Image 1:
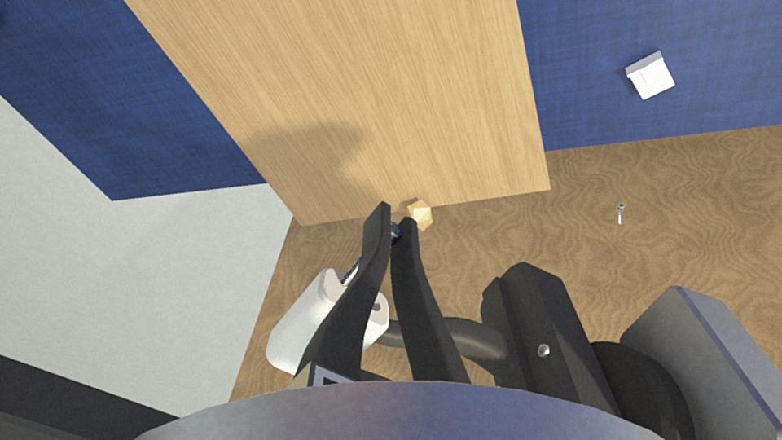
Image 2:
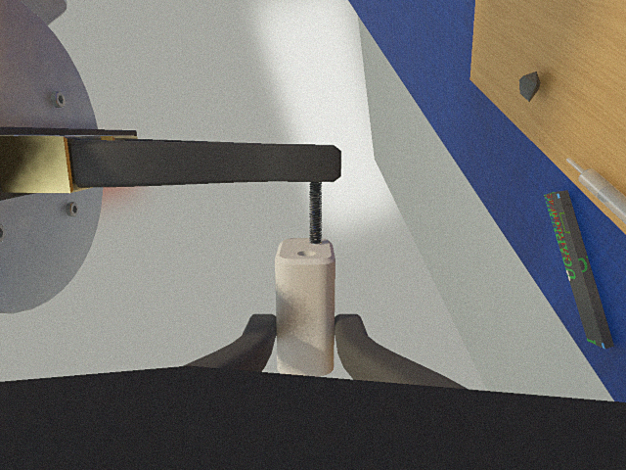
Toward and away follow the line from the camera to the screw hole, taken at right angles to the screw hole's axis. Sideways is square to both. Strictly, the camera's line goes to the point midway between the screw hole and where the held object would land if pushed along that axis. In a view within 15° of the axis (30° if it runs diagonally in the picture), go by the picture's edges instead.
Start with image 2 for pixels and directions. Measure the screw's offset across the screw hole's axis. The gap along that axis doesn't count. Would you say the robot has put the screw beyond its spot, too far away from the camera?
Yes

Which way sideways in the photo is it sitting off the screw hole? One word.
right

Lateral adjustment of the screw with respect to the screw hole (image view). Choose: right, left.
Left

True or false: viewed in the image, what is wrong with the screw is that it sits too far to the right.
True
